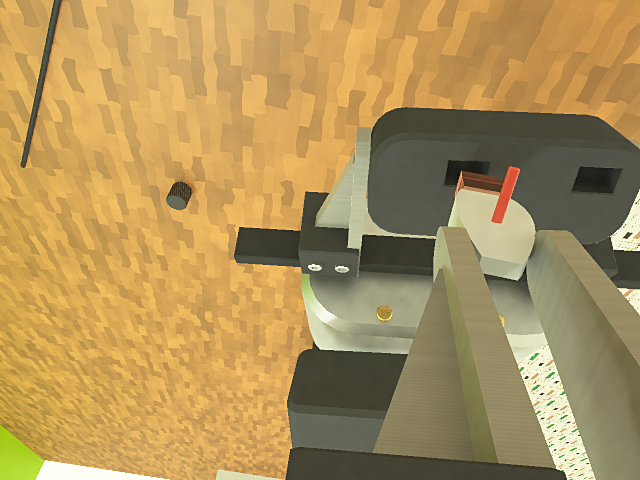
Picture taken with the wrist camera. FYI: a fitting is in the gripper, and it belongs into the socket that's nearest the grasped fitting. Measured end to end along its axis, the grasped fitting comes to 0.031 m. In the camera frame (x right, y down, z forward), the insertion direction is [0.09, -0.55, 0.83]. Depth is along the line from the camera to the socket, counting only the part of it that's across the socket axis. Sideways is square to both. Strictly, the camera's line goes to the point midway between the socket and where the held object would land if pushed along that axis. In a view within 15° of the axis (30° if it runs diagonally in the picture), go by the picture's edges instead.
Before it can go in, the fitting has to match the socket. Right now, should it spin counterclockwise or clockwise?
counterclockwise
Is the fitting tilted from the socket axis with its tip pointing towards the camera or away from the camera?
Away
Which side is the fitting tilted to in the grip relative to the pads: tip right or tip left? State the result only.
Right
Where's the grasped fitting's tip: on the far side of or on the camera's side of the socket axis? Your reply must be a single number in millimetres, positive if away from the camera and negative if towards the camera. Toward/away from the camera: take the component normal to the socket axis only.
1
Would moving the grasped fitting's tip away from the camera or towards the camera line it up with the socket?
Towards
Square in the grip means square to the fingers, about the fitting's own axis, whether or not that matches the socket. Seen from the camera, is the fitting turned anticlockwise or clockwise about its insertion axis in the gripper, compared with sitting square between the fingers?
Clockwise
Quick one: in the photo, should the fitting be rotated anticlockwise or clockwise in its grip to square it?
It should be rotated anticlockwise in its grip.
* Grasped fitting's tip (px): (477, 186)
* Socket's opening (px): (466, 174)
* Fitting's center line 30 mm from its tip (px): (499, 265)
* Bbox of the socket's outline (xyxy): [444, 160, 490, 187]
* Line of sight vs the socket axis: 28 deg
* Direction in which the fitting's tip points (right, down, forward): [0.20, -0.45, 0.87]
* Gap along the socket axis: 3 mm
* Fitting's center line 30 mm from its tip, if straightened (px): (521, 288)
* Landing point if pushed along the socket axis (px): (474, 178)
